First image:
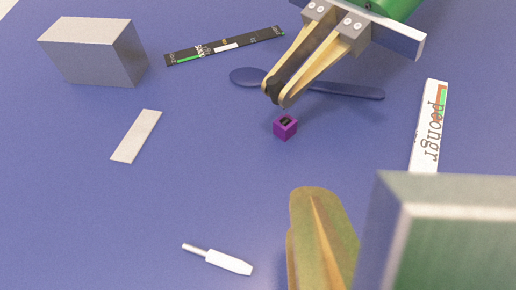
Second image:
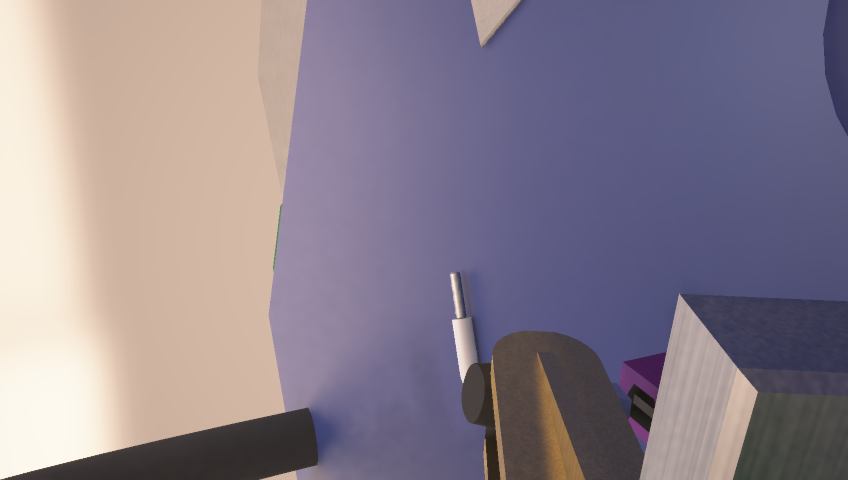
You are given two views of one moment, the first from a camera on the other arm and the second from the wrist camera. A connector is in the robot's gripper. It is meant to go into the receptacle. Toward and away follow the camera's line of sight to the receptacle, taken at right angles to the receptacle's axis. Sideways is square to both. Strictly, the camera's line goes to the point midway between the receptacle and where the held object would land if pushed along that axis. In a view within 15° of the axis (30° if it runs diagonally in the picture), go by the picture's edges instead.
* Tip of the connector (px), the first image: [284, 111]
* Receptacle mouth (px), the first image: [285, 121]
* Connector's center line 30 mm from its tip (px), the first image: [273, 81]
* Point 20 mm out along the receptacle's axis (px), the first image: [286, 102]
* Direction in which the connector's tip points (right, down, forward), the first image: [0.32, 0.61, 0.73]
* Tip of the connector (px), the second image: [618, 407]
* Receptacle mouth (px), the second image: [641, 407]
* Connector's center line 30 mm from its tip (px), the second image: [478, 393]
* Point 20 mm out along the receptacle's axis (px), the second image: [558, 429]
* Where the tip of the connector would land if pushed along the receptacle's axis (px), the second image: [649, 399]
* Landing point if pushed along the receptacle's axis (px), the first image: [283, 117]
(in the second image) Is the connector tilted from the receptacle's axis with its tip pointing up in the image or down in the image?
Down
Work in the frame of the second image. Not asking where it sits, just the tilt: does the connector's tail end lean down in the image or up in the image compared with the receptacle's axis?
Up
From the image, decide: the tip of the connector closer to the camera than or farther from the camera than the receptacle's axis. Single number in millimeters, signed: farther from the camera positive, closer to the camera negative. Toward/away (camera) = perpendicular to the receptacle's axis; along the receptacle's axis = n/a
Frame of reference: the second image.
-3.5
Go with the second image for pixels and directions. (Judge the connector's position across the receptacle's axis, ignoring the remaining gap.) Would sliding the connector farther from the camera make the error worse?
No
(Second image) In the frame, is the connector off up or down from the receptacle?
up
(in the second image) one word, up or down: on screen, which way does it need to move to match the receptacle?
down
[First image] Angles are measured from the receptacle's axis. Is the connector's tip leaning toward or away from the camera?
It's leaning toward the camera.
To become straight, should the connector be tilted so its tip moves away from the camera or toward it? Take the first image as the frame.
It should be tilted so its tip moves away from the camera.
